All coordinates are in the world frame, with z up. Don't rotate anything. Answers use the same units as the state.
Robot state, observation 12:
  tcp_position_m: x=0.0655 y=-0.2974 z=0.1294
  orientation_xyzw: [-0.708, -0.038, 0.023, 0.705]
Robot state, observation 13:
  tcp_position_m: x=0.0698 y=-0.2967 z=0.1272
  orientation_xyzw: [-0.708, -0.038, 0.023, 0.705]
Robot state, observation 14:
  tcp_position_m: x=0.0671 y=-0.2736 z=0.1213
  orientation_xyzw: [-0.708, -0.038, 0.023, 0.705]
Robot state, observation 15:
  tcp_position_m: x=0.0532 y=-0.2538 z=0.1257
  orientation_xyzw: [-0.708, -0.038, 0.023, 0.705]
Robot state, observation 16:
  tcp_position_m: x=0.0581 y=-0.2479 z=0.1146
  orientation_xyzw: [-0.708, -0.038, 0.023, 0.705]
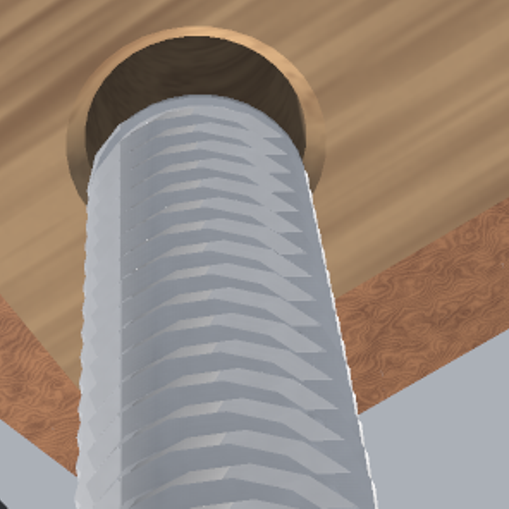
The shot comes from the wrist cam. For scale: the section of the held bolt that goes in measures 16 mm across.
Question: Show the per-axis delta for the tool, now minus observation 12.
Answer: x=-0.0074 y=0.0495 z=-0.0148
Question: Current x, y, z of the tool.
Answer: x=0.0581 y=-0.2479 z=0.1146
